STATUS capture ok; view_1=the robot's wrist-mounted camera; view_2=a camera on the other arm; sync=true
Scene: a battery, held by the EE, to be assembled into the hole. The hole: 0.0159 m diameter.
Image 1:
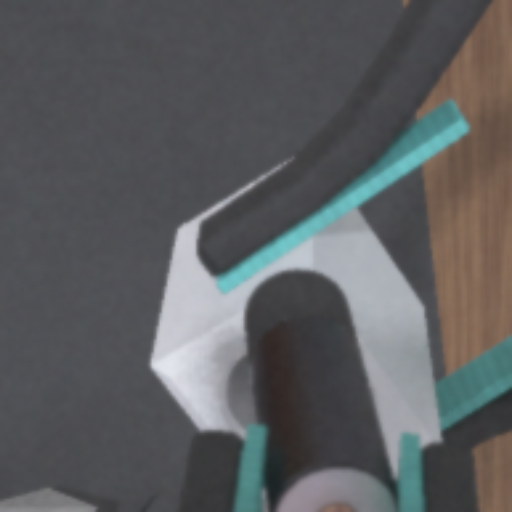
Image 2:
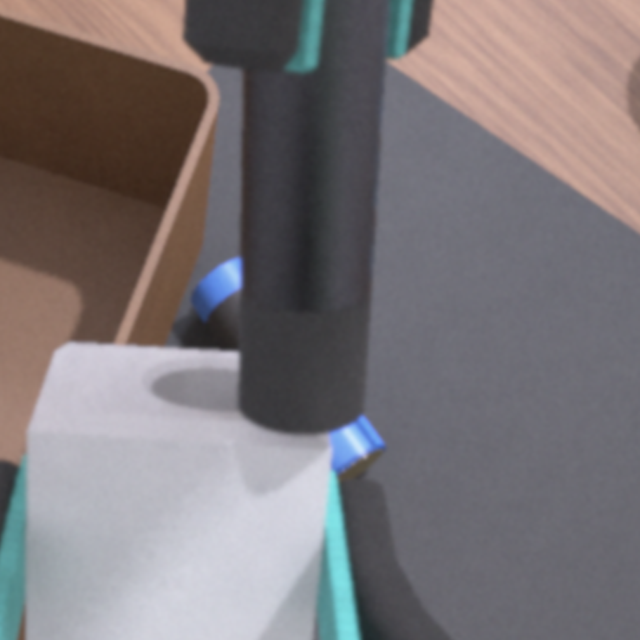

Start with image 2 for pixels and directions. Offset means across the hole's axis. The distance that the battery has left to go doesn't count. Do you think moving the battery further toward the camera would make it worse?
Yes

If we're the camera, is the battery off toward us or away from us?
toward us

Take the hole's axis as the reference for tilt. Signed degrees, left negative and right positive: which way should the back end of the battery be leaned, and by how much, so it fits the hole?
+3°

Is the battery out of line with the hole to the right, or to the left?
right

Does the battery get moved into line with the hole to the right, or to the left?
left

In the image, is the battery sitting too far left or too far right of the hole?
Right

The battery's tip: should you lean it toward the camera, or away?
toward
